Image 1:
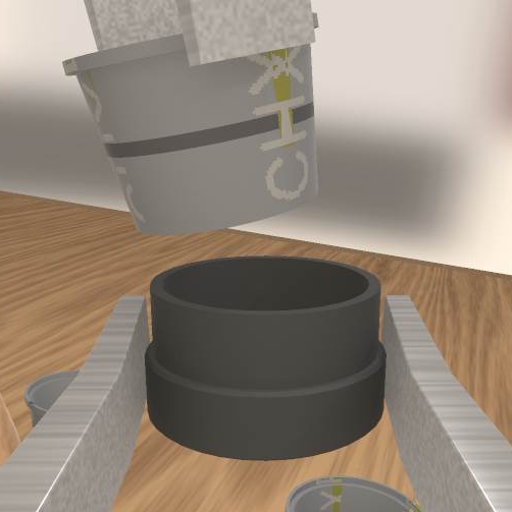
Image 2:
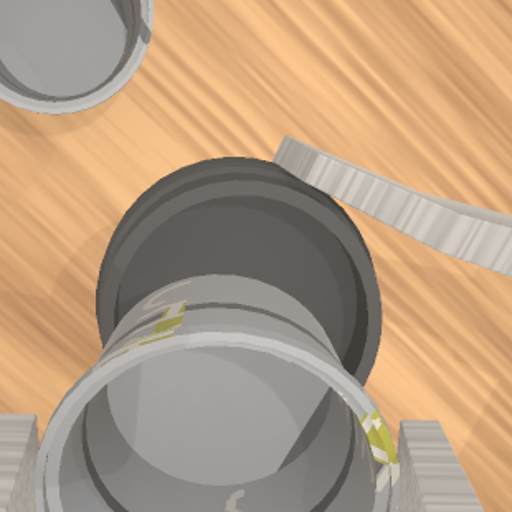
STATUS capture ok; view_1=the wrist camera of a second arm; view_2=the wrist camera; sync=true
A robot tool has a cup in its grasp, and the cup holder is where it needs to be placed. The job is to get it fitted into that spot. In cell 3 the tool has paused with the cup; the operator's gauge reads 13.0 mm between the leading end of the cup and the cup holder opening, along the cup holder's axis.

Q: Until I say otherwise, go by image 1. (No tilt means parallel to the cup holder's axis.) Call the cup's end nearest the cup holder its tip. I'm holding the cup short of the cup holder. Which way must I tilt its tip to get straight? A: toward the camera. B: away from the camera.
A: A
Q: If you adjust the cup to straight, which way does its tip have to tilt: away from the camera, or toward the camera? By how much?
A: Toward the camera, 3 degrees
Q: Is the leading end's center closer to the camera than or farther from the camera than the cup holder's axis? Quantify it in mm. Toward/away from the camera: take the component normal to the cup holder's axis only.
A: 0.8 mm farther
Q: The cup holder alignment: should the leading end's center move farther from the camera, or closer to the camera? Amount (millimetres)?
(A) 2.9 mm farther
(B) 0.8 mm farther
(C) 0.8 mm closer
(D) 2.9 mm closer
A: C
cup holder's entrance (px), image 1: (266, 280)
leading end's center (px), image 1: (227, 207)
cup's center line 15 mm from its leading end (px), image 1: (208, 120)
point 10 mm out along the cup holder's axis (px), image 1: (265, 225)
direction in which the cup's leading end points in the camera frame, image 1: [0.18, 0.93, 0.33]
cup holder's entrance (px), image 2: (241, 324)
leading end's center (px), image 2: (219, 386)
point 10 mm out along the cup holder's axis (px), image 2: (245, 340)
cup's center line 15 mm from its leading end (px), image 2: (218, 442)
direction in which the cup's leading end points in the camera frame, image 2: [-0.02, -0.47, 0.88]
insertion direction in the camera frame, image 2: [-0.06, -0.29, 0.95]
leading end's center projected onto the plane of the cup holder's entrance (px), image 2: (217, 362)
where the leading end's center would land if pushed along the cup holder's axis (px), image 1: (228, 279)
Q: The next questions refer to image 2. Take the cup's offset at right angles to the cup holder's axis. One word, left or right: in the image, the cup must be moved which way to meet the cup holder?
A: right
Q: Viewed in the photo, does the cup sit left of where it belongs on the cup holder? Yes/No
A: Yes
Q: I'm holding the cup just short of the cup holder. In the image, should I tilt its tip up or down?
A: Down
